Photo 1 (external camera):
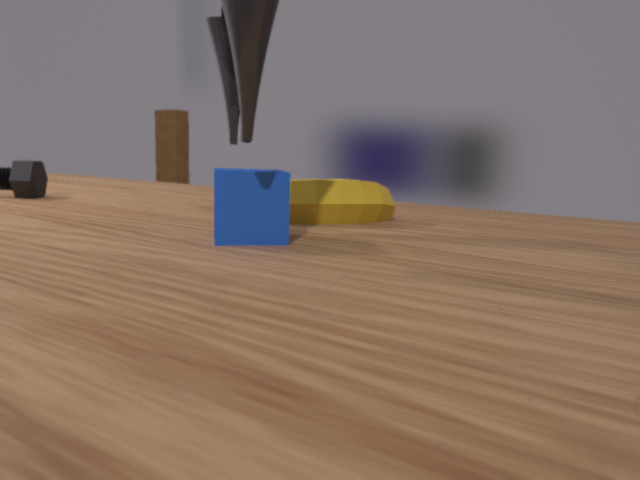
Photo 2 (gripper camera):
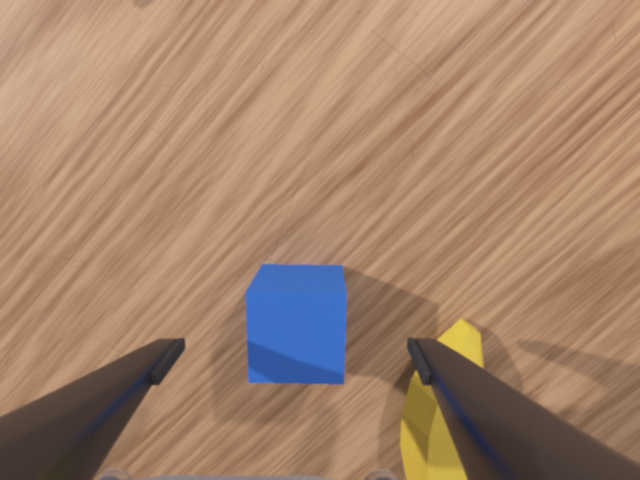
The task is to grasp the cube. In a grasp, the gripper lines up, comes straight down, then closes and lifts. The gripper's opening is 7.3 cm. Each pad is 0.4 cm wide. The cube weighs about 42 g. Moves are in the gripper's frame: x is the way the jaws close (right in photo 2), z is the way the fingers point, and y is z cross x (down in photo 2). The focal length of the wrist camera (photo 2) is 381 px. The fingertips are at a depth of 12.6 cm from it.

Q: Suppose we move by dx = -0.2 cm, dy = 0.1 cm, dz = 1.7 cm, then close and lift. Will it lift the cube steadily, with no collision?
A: Yes

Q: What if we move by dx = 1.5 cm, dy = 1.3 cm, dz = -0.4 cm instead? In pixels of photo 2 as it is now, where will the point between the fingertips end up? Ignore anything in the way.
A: (340, 383)

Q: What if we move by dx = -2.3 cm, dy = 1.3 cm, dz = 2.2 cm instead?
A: (241, 346)

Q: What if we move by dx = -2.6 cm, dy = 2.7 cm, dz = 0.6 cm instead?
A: (226, 402)

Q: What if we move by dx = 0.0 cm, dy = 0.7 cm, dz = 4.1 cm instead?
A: (303, 312)

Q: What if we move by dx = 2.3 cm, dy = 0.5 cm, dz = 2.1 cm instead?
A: (359, 327)

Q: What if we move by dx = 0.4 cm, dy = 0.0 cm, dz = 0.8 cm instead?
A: (308, 331)

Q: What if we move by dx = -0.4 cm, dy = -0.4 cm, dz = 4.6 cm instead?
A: (294, 283)
